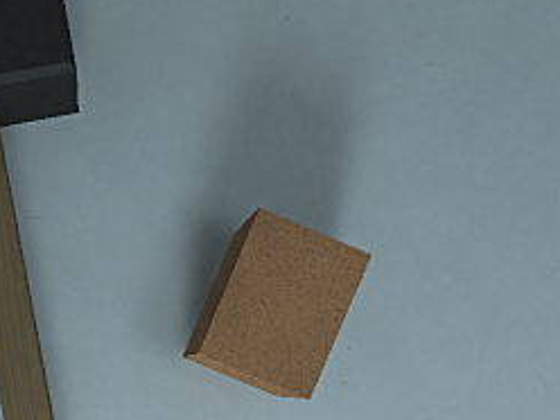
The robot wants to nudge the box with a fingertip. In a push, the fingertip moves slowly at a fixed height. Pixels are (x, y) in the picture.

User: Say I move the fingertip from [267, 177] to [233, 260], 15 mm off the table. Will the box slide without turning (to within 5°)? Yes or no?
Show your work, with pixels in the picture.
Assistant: In the picture, it goes mostly down.
The center of mass is at [269, 310]. Projected to the push's height, it's at [263, 312].
The push's line passes left of the center of mass.
Pushing down, left of the center of mass, turns it counterclockwise.
Answer: No
